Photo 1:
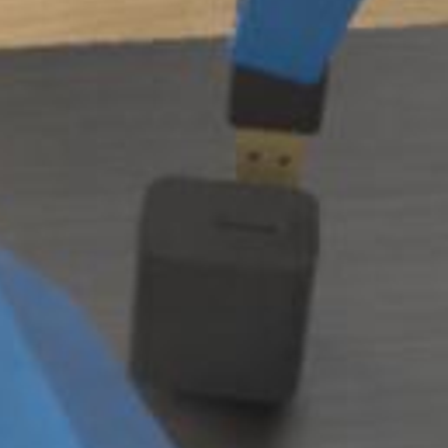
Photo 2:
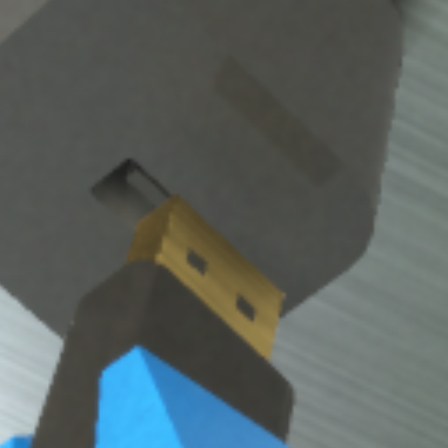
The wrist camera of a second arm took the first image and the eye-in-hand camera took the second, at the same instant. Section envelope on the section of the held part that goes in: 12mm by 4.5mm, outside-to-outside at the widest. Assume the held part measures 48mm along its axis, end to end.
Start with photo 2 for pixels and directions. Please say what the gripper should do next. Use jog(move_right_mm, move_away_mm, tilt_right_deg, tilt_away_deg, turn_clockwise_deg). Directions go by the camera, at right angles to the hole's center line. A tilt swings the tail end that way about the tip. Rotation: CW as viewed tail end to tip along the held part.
jog(-4.2, 2.8, 0, 0, -1)
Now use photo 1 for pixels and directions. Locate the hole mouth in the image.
[249, 222]
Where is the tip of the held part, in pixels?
[266, 180]
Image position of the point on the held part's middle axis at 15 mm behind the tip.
[275, 106]
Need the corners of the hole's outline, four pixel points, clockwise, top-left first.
[216, 212], [284, 219], [283, 233], [214, 226]
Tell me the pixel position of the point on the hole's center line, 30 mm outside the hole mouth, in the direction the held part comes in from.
[267, 74]
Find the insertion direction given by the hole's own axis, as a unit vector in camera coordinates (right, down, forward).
[0.02, 0.84, 0.54]
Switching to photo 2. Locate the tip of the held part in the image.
[211, 258]
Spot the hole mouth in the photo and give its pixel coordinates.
[164, 224]
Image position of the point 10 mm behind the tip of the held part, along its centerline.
[191, 334]
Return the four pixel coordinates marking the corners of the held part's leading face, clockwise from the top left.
[136, 222], [177, 191], [285, 293], [243, 323]
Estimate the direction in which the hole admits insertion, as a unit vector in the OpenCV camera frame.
[0.18, -0.59, 0.79]
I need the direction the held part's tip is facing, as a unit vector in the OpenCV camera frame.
[0.17, -0.58, 0.80]
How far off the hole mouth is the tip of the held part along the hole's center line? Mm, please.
6.7 mm
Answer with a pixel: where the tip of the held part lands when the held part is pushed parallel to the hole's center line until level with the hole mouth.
[223, 211]
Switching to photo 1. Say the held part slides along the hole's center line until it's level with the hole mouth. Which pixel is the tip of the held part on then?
[262, 211]
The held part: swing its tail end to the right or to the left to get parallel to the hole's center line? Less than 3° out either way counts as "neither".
neither
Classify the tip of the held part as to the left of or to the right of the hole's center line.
right
